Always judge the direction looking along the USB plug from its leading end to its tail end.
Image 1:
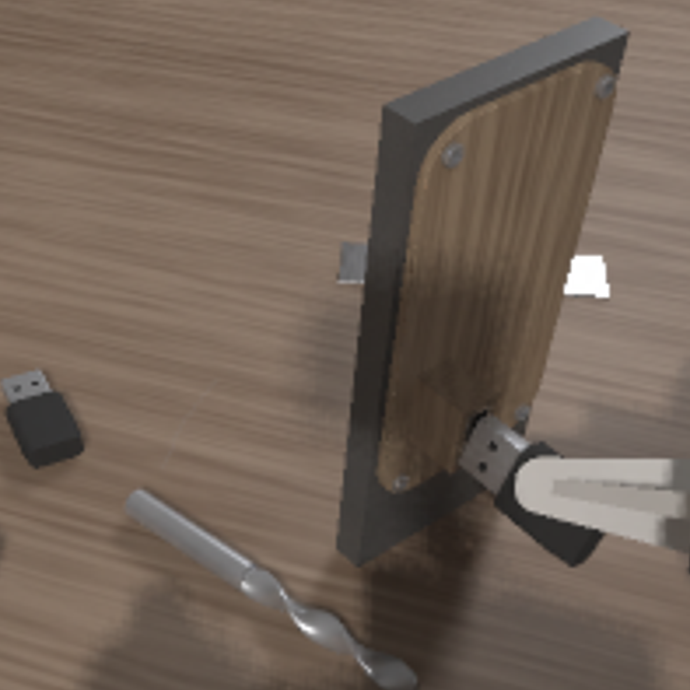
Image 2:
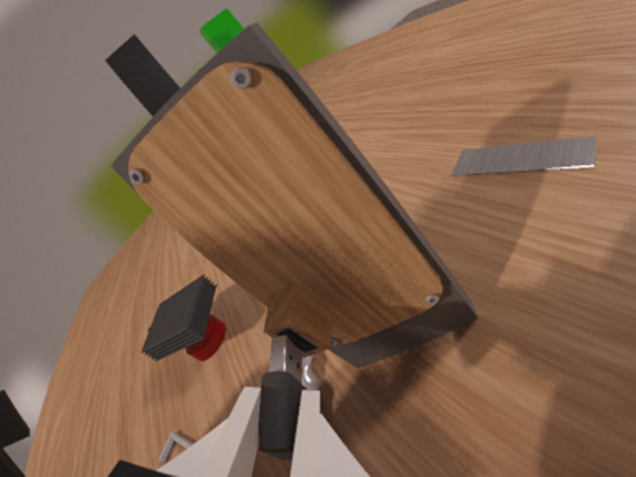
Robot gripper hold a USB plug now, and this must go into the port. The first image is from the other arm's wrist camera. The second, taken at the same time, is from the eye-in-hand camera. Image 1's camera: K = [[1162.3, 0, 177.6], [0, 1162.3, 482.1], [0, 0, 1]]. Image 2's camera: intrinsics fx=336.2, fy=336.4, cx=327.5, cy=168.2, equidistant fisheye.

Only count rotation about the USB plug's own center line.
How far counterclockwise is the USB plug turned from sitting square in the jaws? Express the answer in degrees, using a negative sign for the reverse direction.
-19

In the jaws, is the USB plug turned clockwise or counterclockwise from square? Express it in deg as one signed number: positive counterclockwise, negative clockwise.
-19
